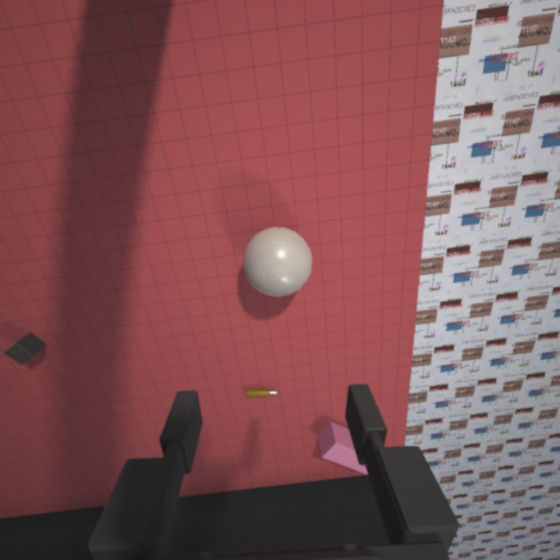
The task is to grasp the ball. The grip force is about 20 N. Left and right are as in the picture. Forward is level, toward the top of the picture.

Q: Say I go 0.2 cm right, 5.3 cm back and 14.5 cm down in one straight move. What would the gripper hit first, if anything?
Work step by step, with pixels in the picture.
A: Path of the gripper's tip: (274, 404) to (273, 324)
Height above the table: 21.9 cm to 7.4 cm
Nothing is in the way.
Answer: Nothing
